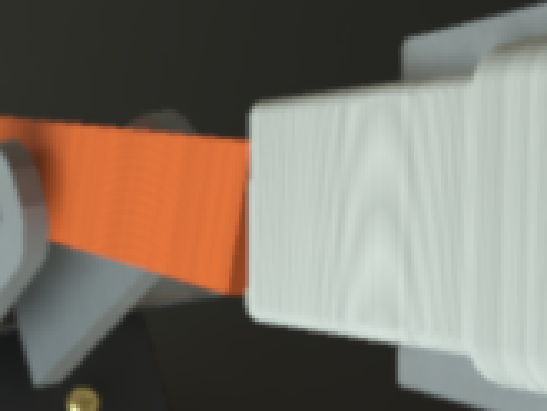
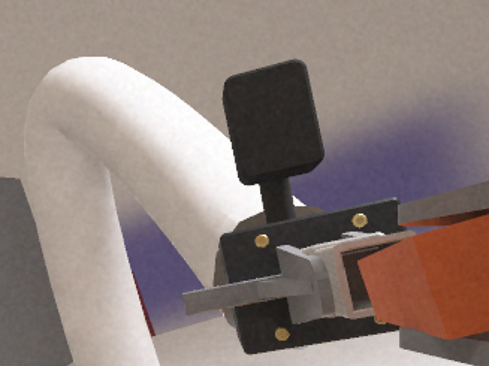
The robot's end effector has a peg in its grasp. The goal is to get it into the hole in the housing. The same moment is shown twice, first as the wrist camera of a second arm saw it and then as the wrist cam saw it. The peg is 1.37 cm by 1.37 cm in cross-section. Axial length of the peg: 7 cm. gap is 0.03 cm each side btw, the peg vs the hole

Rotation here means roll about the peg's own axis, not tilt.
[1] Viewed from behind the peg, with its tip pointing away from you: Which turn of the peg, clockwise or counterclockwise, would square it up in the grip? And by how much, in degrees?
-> Clockwise, 16°
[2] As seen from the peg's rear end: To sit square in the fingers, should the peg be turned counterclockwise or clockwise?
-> Clockwise
